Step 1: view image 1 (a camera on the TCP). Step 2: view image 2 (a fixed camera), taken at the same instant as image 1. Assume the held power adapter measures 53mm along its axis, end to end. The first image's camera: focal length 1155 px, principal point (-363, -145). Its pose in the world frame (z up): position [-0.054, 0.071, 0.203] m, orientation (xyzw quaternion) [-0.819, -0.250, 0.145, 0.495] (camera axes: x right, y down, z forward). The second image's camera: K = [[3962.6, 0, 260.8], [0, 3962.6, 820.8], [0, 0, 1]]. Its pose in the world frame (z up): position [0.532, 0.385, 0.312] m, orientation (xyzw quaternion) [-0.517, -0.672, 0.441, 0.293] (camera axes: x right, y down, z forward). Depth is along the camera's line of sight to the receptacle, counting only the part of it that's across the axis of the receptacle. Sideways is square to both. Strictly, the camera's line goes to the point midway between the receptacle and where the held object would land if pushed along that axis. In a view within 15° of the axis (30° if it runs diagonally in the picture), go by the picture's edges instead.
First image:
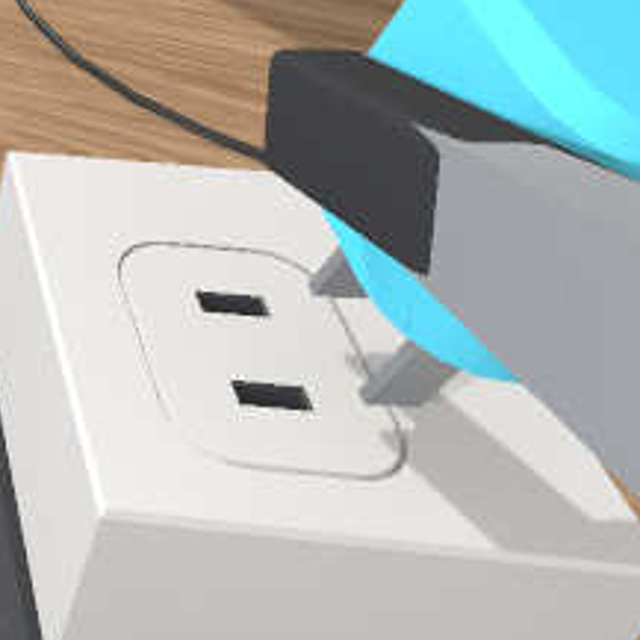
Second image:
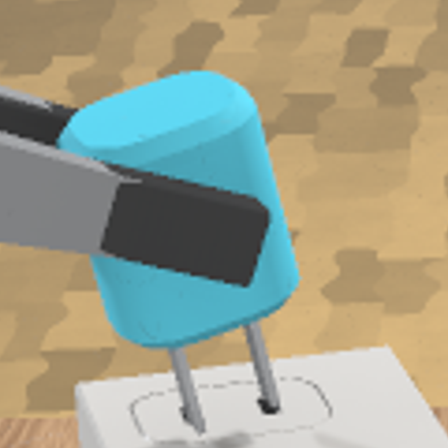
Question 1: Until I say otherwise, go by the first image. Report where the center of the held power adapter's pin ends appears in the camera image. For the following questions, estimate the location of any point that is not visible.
(360, 345)
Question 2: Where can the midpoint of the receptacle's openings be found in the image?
(251, 348)
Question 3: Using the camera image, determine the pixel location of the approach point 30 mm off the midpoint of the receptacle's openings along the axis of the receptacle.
(325, 151)
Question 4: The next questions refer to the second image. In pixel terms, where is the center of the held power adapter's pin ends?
(234, 413)
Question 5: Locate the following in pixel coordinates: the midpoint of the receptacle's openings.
(230, 410)
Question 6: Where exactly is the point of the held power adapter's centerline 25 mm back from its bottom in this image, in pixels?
(196, 274)
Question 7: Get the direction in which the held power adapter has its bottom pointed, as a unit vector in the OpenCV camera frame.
[0.23, 0.82, 0.53]
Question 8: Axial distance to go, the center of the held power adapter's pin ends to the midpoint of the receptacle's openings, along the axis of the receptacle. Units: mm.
3.3 mm
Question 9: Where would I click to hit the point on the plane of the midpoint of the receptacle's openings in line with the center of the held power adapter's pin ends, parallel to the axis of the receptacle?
(235, 433)
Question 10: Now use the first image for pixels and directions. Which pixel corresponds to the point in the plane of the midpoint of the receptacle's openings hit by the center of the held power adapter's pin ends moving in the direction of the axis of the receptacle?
(351, 364)
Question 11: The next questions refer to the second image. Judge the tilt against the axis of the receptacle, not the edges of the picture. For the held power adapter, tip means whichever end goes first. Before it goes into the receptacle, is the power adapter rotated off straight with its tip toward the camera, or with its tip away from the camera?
It's rotated with its tip away from the camera.
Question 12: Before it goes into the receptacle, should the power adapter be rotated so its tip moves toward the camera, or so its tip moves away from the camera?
It should be rotated so its tip moves toward the camera.
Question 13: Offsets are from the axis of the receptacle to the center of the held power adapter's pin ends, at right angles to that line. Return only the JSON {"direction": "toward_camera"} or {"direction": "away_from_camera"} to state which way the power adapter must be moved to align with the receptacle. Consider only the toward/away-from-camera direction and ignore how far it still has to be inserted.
{"direction": "away_from_camera"}
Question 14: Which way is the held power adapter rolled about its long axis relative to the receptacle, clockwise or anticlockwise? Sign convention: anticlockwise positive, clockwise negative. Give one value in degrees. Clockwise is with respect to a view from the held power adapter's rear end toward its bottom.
6
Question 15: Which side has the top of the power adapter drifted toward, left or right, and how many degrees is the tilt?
Left, 10°
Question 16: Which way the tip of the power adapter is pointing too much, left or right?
It points too much to the right.
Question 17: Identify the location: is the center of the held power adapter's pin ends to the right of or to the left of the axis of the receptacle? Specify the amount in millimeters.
0.6 mm right
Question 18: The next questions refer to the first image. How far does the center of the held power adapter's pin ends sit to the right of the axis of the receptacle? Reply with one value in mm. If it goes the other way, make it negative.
9.4
